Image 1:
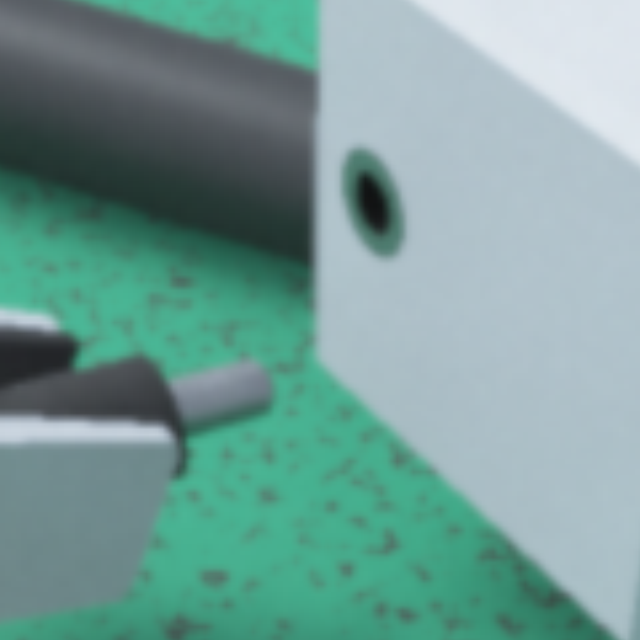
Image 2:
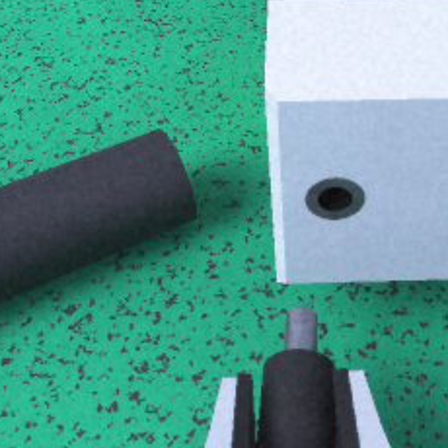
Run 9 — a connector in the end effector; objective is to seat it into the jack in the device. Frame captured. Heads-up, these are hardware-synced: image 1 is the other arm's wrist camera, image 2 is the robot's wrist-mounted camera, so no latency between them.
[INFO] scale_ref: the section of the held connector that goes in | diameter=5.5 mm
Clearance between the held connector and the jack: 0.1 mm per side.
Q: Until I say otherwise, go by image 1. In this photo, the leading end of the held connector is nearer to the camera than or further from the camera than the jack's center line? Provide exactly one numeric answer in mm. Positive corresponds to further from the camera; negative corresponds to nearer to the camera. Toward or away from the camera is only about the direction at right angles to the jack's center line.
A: 17.2
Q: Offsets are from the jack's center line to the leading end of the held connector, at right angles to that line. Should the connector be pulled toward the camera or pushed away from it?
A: pulled
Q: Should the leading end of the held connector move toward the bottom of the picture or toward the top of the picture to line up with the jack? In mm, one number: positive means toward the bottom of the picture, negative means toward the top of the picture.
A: -12.3
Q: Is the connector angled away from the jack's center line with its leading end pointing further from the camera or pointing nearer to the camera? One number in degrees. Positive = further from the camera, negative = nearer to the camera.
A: -2
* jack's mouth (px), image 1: (372, 203)
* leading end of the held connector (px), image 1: (265, 385)
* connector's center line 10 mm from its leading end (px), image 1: (167, 413)
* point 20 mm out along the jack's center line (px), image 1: (167, 264)
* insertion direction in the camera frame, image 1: [0.76, -0.37, 0.53]
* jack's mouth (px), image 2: (335, 199)
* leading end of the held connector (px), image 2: (302, 313)
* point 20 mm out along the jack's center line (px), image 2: (341, 301)
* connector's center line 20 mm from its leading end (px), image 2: (297, 422)
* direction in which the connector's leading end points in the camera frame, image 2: [0.02, -0.64, 0.77]
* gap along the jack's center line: 7.4 mm
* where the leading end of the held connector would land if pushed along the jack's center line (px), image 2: (301, 278)
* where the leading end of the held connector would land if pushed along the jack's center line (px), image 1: (332, 362)
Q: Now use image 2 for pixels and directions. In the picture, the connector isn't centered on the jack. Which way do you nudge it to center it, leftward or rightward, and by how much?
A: Rightward, 6.2 mm
